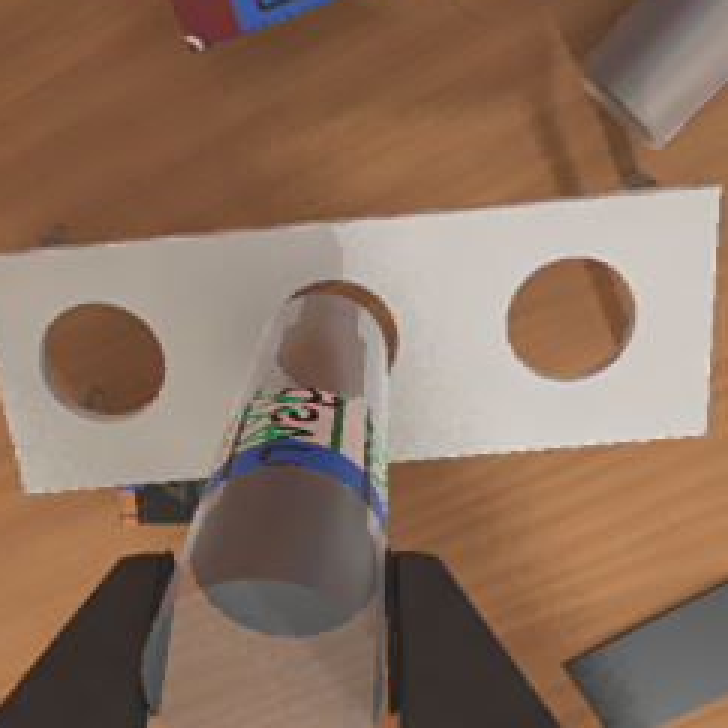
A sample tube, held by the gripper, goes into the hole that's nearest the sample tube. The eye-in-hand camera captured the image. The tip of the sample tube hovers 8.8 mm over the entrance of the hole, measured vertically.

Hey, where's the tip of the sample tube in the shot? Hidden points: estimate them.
[322, 353]
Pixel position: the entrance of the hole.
[334, 342]
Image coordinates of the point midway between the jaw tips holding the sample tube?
[280, 560]
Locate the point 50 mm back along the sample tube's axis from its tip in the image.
[303, 460]
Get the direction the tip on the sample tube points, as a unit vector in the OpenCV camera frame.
[0.04, -0.43, 0.90]
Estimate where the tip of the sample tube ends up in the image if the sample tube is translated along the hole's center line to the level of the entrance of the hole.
[323, 340]
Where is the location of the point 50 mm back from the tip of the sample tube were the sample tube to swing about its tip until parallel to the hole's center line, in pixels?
[314, 457]
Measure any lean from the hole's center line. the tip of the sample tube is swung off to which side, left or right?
right
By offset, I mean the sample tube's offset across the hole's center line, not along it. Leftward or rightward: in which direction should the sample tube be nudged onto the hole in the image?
Rightward
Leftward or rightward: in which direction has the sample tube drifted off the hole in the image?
Leftward
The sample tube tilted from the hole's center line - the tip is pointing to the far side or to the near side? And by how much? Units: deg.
near side, 1°
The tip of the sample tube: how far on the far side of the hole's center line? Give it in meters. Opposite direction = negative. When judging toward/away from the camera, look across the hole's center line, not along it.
0.000
